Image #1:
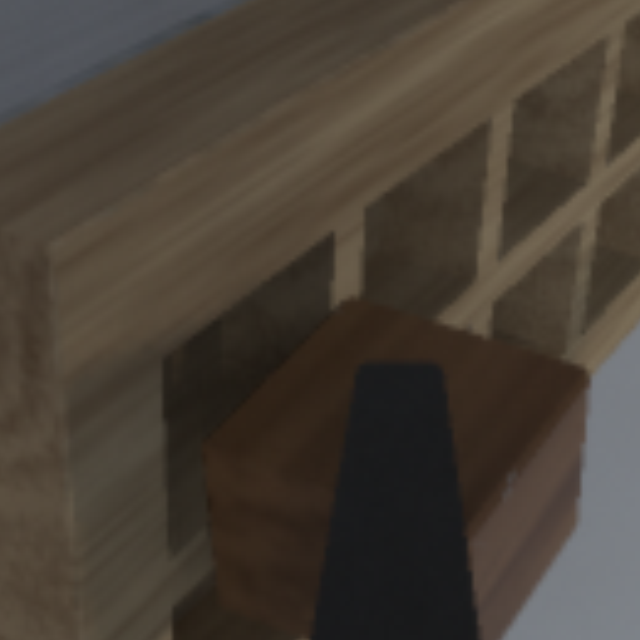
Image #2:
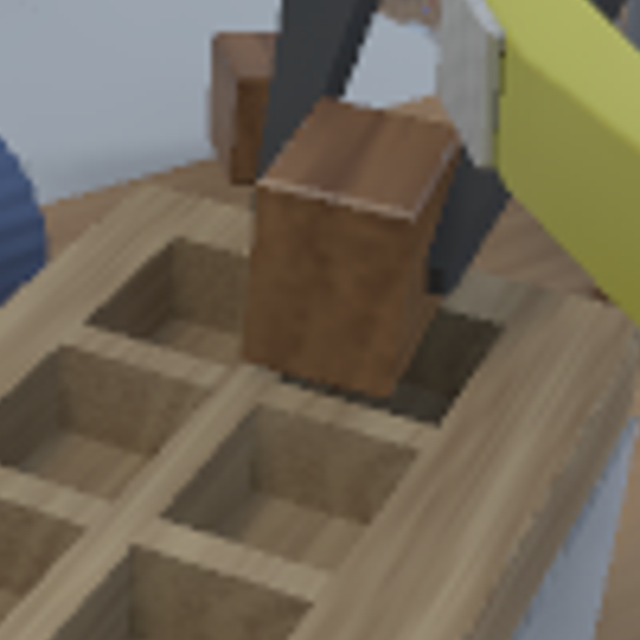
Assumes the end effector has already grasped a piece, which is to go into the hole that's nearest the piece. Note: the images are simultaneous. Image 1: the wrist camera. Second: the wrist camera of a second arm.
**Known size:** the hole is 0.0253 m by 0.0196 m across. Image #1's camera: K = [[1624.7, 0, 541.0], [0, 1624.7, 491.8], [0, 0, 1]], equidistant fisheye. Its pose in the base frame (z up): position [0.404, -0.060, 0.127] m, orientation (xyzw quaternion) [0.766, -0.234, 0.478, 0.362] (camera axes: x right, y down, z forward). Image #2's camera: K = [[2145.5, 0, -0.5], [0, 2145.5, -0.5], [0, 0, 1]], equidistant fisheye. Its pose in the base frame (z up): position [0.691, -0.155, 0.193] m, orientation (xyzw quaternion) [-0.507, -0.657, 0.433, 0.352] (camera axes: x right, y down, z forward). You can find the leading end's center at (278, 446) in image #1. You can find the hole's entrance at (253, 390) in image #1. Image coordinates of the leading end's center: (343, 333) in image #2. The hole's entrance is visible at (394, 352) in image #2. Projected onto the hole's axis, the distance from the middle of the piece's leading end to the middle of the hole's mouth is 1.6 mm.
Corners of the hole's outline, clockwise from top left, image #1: (161, 359), (335, 228), (327, 415), (169, 561)
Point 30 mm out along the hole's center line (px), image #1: (579, 510)
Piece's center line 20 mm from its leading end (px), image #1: (487, 518)
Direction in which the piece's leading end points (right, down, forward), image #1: [-0.91, -0.31, 0.28]
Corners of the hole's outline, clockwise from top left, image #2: (356, 285), (507, 325), (437, 427), (275, 380)
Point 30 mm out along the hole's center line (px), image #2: (423, 118)
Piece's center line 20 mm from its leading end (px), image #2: (362, 181)
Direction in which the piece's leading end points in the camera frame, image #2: [-0.03, 0.92, 0.40]
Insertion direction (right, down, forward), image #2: [-0.02, 0.93, 0.38]
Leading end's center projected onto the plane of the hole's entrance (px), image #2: (342, 345)
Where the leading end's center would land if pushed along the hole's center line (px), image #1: (263, 439)

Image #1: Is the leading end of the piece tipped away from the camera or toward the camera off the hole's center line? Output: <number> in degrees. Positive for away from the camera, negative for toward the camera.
-0.1

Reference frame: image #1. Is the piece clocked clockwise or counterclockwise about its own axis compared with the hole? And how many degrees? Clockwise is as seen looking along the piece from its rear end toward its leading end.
Counterclockwise, 4.9 deg

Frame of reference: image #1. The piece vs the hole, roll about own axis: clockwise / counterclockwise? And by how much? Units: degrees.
Counterclockwise, 4.9 deg

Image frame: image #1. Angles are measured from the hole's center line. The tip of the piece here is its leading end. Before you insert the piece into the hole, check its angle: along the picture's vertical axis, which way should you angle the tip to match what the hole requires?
Up

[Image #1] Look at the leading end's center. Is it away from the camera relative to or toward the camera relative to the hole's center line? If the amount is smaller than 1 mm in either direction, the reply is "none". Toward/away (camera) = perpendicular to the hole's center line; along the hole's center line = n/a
Away

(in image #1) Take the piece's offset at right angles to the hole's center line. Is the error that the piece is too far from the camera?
Yes
